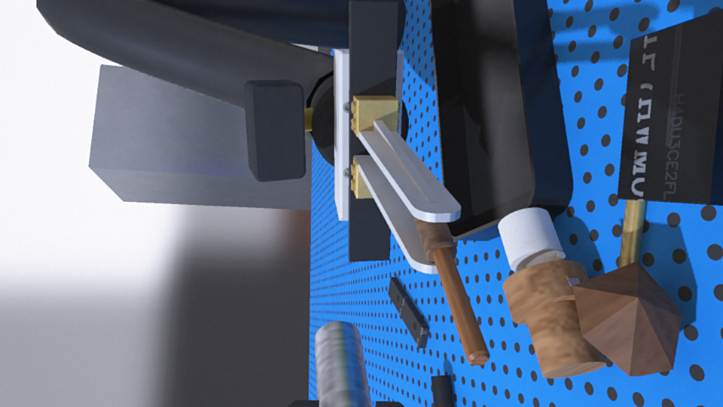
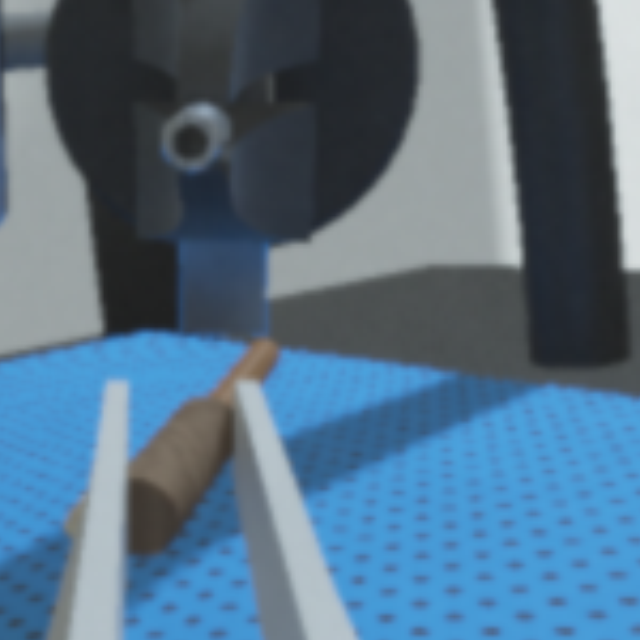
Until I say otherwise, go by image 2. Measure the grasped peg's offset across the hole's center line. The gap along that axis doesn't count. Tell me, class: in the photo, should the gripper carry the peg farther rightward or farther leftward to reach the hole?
It should carry it farther leftward.
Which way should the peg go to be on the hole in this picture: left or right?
left
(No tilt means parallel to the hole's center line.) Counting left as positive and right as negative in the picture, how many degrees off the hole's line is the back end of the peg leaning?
10.2°
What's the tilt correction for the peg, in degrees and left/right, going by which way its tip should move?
10.2° left
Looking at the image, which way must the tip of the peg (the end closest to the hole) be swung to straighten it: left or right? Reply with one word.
left
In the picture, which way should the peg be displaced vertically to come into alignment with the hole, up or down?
Up
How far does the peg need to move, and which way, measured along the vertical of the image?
29.9 mm toward the top
